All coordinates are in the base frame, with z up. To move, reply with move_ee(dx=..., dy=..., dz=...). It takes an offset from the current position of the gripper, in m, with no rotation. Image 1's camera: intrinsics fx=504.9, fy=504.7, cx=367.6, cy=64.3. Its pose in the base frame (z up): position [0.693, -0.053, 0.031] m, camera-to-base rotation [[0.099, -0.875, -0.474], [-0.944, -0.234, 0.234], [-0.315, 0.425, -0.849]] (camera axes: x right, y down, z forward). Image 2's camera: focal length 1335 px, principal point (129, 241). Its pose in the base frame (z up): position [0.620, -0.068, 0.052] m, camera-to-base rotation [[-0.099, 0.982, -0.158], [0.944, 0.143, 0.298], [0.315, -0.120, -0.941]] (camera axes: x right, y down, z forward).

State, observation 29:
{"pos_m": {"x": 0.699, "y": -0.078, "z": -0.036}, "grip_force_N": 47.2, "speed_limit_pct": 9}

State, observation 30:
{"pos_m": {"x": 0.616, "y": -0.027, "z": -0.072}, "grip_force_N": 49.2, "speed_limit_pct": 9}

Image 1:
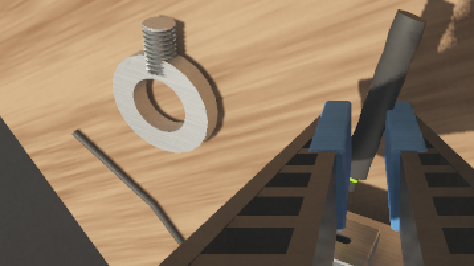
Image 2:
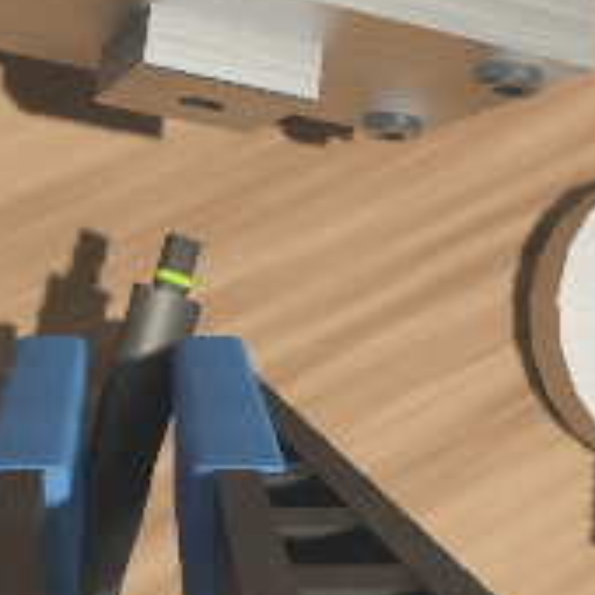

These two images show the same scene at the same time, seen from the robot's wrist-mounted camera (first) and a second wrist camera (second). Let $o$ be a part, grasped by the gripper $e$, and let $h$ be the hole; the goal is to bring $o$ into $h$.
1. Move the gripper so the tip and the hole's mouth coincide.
move_ee(dx=-0.012, dy=-0.002, dz=0.006)
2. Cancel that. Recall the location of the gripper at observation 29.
{"x": 0.699, "y": -0.078, "z": -0.036}
